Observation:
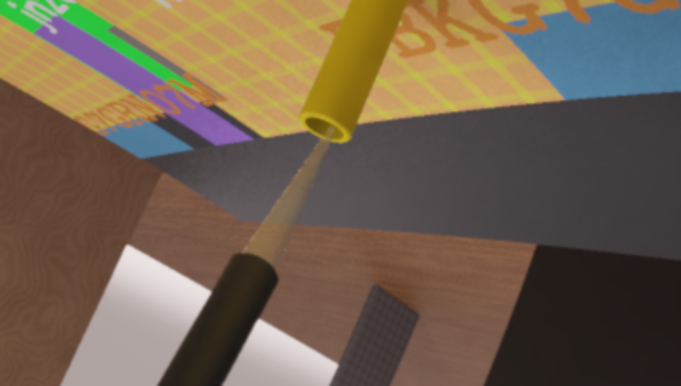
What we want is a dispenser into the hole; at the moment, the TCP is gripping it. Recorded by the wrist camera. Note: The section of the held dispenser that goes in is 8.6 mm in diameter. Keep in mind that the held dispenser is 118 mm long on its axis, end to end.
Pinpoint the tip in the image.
(332, 128)

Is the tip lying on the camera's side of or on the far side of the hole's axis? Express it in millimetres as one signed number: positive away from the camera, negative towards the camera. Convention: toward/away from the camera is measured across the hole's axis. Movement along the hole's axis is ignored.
-8

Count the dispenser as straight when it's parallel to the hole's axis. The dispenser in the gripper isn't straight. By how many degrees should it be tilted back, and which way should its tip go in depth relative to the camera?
17.6°, tip toward the camera

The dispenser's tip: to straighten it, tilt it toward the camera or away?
Toward, by 17.6°.

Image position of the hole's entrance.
(324, 128)

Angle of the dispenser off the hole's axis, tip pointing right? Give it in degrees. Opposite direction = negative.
3.7

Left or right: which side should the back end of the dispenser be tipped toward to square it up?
Right

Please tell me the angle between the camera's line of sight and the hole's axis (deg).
67.7°

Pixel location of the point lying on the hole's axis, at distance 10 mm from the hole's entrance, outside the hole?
(309, 161)

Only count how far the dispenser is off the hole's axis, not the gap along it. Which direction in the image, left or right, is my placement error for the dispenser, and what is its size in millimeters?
Right, 2 mm

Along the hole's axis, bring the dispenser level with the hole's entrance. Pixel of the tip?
(335, 121)

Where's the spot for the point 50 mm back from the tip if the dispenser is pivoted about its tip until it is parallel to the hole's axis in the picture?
(249, 312)

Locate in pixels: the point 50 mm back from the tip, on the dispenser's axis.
(244, 287)

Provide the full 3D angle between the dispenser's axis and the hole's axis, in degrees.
18.0°
